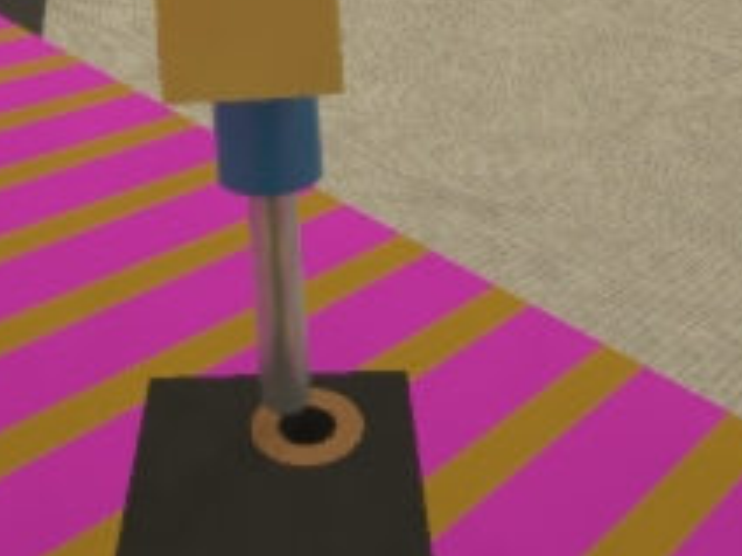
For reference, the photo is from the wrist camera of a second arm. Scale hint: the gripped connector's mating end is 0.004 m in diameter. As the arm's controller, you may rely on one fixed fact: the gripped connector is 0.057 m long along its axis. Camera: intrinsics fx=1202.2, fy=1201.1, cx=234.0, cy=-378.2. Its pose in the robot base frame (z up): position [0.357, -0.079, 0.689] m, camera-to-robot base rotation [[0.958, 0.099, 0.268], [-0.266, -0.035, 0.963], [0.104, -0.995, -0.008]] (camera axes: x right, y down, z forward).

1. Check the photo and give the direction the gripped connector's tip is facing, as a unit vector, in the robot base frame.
[0.15, -0.11, -0.98]
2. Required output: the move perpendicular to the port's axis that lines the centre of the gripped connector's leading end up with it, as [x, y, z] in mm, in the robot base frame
[1.4, -0.4, 0.3]
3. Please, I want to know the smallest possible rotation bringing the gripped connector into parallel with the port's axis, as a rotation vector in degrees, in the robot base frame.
[4, -1, 1]
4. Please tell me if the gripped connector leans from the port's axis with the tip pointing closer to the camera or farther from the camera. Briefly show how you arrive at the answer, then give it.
Tip at (286, 405)
20 mm back along its center line: (268, 149)
If it were straight, that would be at (270, 156)
The difference has a component of 8.1 px farther from the camera
At about 5.67 px/mm, that's 8.1 / 5.67 = 1.4 mm
Its rear end leans asin(1.4 / 20) = 4° that way, so its tip points closer to the camera
Answer: Closer
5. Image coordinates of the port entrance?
(307, 425)
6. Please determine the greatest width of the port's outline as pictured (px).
60
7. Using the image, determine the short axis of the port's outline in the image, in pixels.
41
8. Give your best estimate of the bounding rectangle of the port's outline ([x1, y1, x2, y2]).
[277, 405, 336, 446]
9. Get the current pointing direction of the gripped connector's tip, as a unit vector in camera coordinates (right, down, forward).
[0.07, 1.00, -0.06]
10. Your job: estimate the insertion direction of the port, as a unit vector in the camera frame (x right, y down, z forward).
[0.07, 1.00, 0.01]
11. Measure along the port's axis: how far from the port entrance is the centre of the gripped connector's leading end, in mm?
1.7 mm
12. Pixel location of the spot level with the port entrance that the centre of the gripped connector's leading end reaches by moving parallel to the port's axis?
(288, 426)
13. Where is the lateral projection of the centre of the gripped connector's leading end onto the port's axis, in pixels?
(305, 404)
